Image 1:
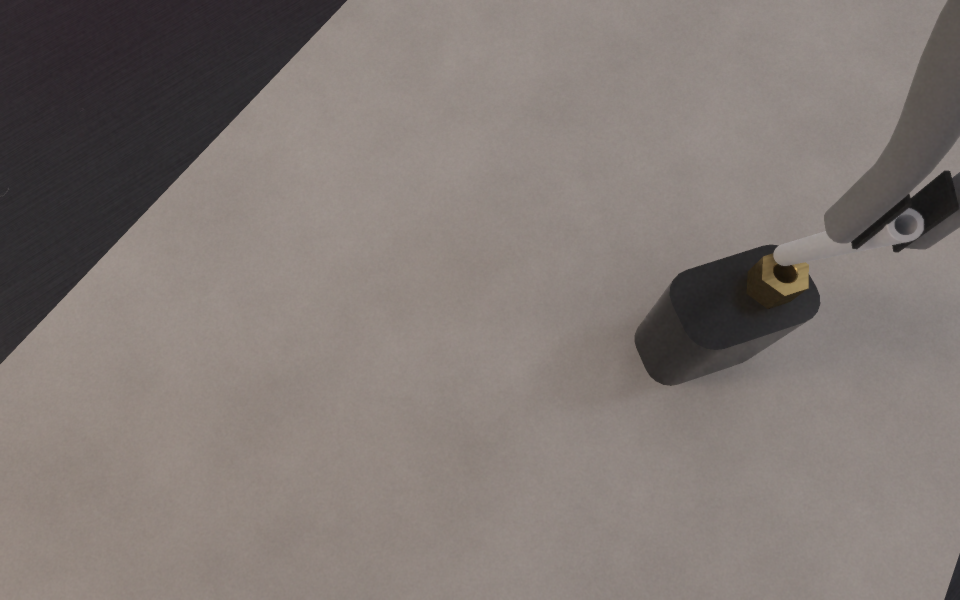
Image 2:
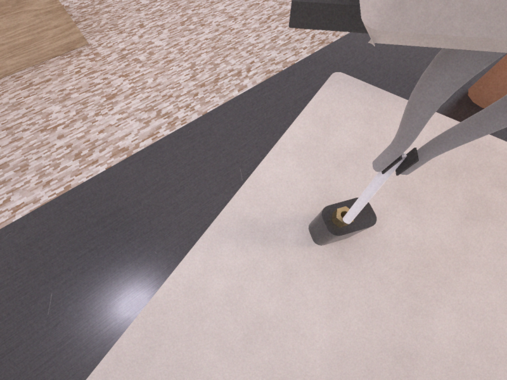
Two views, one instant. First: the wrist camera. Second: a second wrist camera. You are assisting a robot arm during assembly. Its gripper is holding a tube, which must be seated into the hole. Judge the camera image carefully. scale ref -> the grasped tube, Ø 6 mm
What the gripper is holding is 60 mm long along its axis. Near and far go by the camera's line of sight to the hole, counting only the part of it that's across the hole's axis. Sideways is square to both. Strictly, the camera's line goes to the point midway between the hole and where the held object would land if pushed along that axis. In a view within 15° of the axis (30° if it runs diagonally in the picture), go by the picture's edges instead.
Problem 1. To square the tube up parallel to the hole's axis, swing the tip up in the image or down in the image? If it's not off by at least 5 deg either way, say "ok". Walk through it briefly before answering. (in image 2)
Tip at [346, 220]
30 mm back along its center line: [369, 192]
If it were straight, that would be at [367, 206]
The difference has a component of 15.7 px up in the image
At about 1.58 px/mm, that's 15.7 / 1.58 = 9.9 mm
Its back end leans asin(9.9 / 30) = 19° that way, so its tip points down in the image
=> Up
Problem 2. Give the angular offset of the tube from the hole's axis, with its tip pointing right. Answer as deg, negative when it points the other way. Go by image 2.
-9
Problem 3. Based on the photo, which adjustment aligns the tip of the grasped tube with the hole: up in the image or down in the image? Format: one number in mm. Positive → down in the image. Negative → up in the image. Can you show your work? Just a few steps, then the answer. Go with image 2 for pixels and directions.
Tip at [346, 220], hole at [345, 215]
Gap along the axis ≈ 1.5 mm
Pushed straight in, it lands at [346, 220]
Its miss has a component of 6.0 px down in the image
Scale that way ≈ 1.34 px/mm
Offset = 6.0 / 1.34 = 4.5 mm
=> -4.5
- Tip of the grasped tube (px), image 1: [785, 254]
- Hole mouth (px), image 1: [785, 272]
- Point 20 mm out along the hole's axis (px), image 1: [823, 239]
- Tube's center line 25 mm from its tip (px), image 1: [823, 245]
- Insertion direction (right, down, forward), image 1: [0.01, 0.36, 0.93]
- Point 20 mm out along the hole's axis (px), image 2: [357, 205]
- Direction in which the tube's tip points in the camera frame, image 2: [-0.15, 0.68, 0.72]
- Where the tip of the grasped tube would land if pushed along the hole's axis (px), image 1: [782, 257]
